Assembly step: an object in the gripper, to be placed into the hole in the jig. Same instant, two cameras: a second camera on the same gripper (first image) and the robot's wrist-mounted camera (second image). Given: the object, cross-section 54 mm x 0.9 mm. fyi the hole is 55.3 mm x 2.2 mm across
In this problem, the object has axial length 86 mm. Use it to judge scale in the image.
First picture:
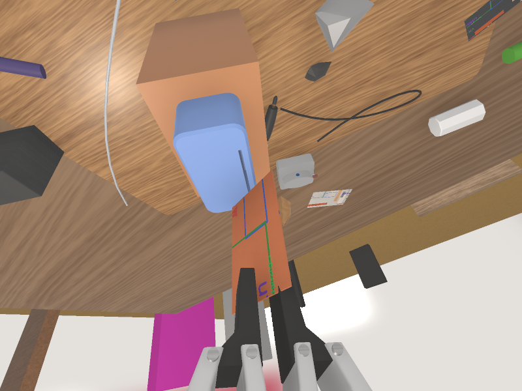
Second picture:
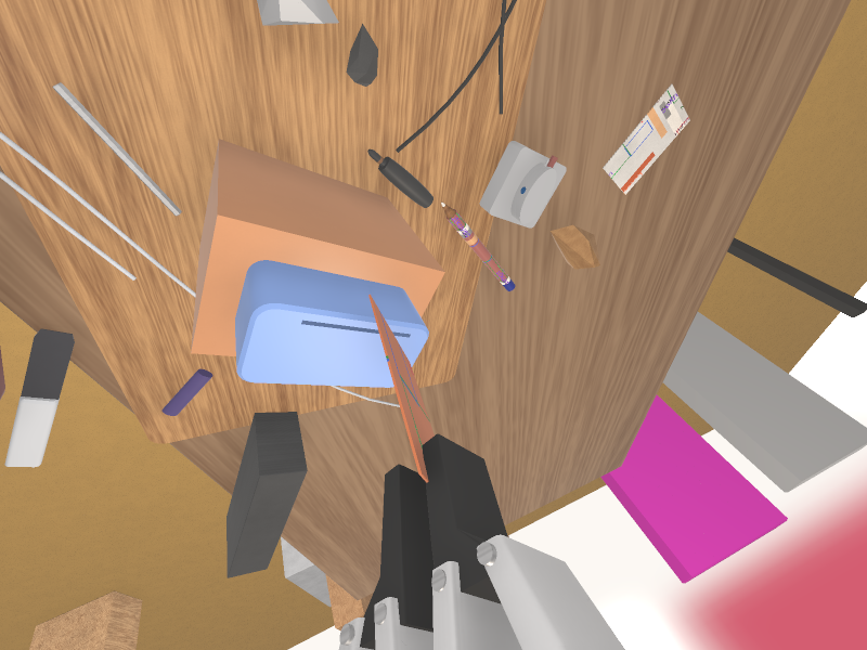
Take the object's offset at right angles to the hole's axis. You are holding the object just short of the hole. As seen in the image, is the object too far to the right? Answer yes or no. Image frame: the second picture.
Yes

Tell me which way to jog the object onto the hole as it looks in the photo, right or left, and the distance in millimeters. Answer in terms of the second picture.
Left, 13.1 millimeters

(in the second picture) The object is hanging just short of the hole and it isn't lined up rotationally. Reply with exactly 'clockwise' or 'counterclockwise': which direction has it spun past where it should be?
clockwise

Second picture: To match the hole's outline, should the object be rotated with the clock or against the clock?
against

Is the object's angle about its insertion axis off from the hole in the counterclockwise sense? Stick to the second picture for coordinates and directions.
No.

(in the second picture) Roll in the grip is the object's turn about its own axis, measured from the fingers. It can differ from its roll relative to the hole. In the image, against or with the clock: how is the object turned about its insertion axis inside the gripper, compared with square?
with the clock

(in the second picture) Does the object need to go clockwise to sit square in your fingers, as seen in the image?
No

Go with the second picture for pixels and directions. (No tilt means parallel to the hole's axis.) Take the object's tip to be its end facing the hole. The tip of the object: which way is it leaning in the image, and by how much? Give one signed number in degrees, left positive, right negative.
-6°

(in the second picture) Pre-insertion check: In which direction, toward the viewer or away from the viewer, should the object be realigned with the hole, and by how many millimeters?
Toward the viewer, 9.2 mm

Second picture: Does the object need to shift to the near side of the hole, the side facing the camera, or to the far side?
near

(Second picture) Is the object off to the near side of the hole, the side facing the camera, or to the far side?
far
